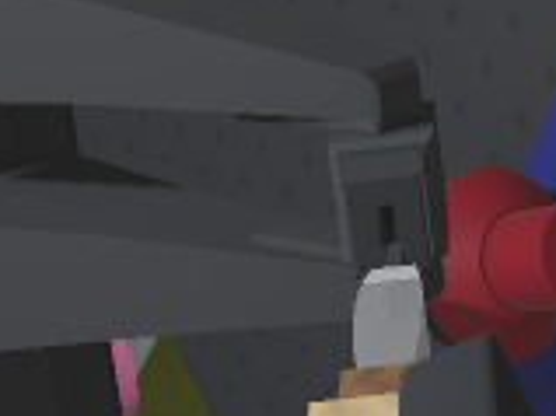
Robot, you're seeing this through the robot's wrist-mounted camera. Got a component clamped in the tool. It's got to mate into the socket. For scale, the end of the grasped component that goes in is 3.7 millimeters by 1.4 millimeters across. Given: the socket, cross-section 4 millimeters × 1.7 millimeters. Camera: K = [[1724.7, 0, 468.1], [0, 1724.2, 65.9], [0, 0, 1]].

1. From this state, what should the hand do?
Move the component 1.4 mm left and 0.8 mm closer to the camera. Then push it straight in.
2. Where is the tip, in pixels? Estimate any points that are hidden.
(398, 262)
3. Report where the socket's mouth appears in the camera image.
(386, 225)
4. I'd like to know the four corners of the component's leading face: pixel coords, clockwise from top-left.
(388, 243), (403, 241), (408, 280), (393, 282)
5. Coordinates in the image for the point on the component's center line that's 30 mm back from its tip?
(389, 389)
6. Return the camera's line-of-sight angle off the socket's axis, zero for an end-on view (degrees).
17°
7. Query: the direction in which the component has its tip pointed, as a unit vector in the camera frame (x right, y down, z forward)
[-0.02, -0.20, 0.98]
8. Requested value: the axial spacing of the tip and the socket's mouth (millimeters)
8.2 mm
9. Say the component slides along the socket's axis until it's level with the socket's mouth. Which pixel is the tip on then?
(400, 235)
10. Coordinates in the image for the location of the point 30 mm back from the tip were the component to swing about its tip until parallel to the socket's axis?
(389, 388)
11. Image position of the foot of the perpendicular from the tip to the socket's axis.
(383, 252)
